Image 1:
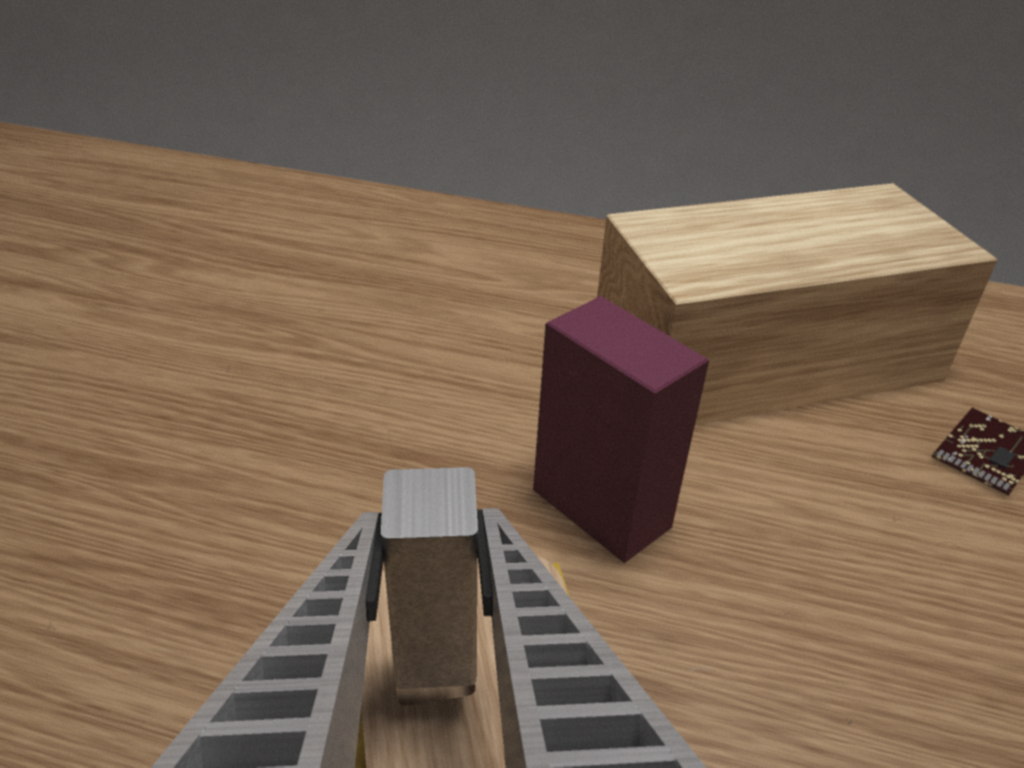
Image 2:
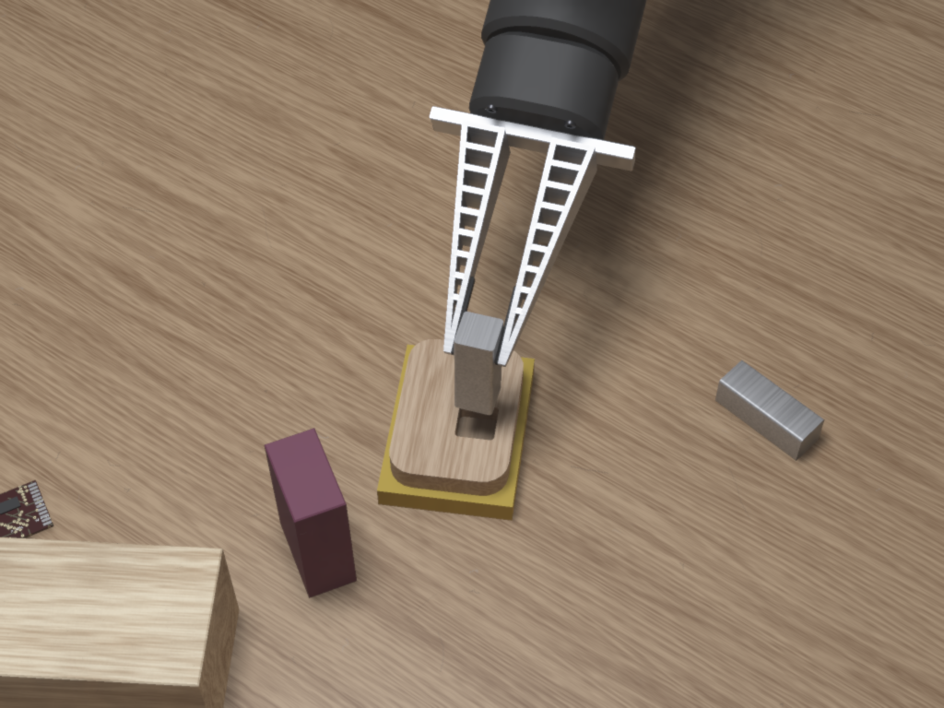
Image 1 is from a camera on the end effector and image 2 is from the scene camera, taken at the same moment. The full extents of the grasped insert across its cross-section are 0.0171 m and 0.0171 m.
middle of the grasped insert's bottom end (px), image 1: (435, 652)
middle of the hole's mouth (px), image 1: (432, 666)
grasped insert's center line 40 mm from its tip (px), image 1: (430, 527)
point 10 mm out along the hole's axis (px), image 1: (432, 640)
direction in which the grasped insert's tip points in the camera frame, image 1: [-0.03, 0.78, 0.63]
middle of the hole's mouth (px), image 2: (476, 421)
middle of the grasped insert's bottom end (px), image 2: (477, 395)
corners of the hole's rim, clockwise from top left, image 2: (460, 403), (499, 407), (493, 440), (454, 436)
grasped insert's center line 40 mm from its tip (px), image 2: (478, 341)
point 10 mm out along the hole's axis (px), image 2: (476, 409)
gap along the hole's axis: 13 mm
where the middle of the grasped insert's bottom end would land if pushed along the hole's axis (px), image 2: (478, 412)
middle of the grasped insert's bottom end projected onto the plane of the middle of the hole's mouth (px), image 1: (436, 686)

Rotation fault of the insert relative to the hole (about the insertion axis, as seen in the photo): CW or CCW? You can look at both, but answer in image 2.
CW

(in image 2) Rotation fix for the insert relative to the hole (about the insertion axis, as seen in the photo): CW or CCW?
CCW

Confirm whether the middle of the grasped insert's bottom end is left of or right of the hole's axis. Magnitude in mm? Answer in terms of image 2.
right, 1 mm

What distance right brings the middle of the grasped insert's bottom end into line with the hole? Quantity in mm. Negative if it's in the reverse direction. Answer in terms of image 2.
-1

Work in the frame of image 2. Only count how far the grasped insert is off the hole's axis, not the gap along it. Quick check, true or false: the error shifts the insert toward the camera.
False
